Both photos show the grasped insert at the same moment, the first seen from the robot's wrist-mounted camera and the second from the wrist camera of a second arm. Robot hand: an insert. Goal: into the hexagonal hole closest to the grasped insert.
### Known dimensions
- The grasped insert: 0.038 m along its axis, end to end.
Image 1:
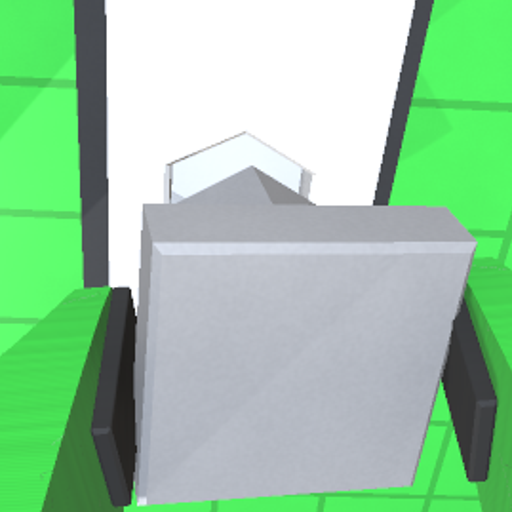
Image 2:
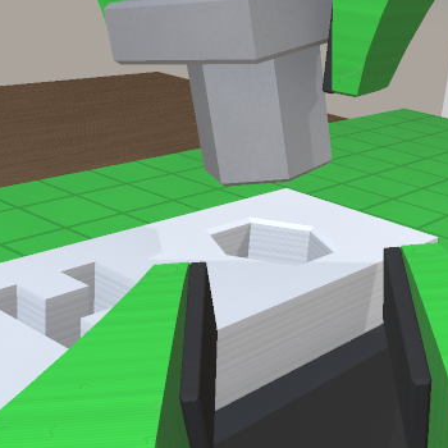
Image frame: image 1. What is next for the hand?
Tilt the insert's tail end 11° left and 7° away from the camera, pivoting on its leading end. Move the insert 4 mm away from the camera. Then guide it straight in.
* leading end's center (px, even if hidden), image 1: (241, 244)
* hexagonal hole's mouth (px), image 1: (238, 207)
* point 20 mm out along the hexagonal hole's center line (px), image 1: (239, 276)
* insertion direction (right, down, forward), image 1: [-0.02, -0.63, 0.77]
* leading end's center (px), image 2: (267, 168)
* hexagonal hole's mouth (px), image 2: (272, 239)
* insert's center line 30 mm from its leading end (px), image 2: (247, 24)
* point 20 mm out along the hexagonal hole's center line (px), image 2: (281, 153)
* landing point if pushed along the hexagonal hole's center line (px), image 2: (260, 244)
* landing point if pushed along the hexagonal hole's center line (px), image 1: (240, 186)
